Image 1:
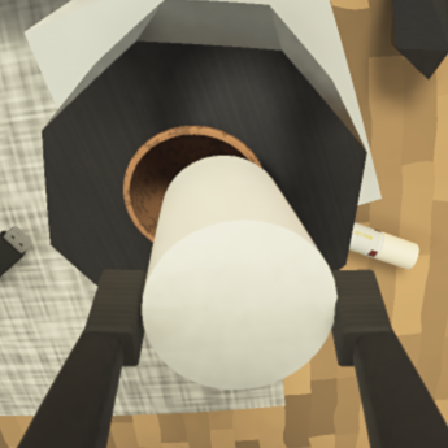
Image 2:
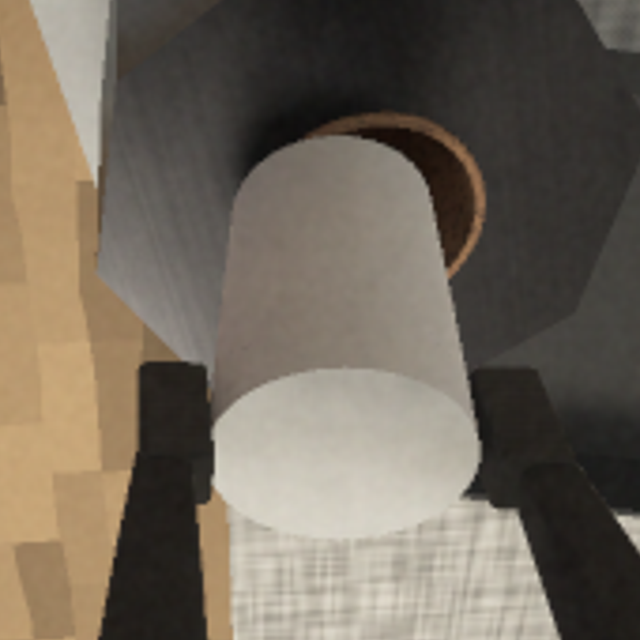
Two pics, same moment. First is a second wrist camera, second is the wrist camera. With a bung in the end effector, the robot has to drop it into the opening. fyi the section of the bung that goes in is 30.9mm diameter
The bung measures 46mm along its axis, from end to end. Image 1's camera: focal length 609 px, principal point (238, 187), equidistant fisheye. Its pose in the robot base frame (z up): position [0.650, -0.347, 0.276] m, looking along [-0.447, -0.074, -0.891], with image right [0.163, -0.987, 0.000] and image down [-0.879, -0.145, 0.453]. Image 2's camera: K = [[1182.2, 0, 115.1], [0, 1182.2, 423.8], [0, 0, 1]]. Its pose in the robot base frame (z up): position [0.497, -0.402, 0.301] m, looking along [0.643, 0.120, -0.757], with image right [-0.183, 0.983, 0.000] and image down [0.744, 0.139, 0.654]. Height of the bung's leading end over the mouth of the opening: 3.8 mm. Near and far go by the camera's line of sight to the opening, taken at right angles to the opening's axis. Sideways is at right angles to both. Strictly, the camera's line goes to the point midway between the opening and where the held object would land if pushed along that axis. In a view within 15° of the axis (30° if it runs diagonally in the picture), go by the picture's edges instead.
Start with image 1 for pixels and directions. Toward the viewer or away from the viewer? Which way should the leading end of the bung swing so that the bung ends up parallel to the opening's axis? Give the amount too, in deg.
9 degrees toward

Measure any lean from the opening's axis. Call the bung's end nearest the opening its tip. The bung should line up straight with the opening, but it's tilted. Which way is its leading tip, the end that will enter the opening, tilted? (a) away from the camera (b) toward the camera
a

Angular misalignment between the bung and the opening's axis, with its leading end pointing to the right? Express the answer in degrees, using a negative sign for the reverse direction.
-4

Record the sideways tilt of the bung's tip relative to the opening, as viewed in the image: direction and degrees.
Left, 4°

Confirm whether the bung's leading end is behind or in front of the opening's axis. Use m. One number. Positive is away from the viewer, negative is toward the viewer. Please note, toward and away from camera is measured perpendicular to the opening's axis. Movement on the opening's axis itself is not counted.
0.002

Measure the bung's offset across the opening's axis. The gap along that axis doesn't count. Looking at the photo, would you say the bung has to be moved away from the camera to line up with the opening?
No
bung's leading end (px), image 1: (222, 214)
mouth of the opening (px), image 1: (194, 195)
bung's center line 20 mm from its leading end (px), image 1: (228, 249)
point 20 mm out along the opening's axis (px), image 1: (188, 240)
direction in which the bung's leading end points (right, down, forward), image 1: [-0.09, -0.31, 0.95]
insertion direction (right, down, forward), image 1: [0.00, -0.45, 0.89]
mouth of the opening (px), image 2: (368, 223)
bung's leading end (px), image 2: (330, 217)
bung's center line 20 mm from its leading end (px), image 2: (334, 313)
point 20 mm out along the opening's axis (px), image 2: (392, 299)
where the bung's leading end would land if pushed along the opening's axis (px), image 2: (327, 204)
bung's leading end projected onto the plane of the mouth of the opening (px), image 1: (222, 206)

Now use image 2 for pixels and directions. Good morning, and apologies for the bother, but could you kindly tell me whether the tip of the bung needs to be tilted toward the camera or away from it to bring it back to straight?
Away

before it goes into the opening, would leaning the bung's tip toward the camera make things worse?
yes
